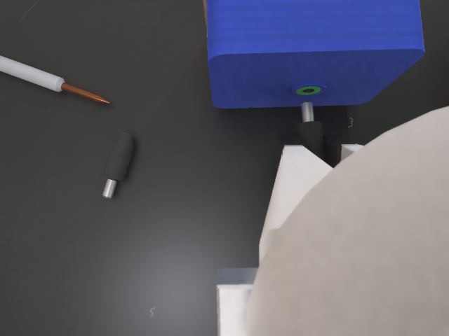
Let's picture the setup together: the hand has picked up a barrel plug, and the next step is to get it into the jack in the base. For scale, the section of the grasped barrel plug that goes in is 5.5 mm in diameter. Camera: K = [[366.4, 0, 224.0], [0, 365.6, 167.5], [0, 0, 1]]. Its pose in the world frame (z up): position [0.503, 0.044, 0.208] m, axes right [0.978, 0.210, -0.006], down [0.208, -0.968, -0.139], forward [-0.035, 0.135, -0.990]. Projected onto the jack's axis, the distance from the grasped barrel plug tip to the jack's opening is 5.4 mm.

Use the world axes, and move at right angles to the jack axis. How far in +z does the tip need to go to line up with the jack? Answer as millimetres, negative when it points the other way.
+0.9
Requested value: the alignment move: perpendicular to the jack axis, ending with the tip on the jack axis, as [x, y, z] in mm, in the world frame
[0.9, 0.2, 0.9]
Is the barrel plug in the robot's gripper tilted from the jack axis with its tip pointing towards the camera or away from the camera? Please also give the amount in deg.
2 degrees towards
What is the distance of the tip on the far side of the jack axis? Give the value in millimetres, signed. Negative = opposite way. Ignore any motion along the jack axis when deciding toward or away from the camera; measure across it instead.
+0.7
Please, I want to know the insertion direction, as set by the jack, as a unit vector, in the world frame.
[-0.24, 0.97, 0.00]
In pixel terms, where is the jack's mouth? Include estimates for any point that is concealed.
(308, 90)
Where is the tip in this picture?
(306, 102)
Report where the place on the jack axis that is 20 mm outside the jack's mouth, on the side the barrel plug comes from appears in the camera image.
(310, 131)
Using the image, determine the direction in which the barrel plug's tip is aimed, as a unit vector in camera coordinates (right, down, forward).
[-0.07, -0.99, 0.12]
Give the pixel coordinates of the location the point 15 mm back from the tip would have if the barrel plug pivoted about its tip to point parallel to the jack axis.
(308, 132)
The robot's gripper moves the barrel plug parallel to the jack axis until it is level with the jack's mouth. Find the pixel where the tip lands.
(305, 91)
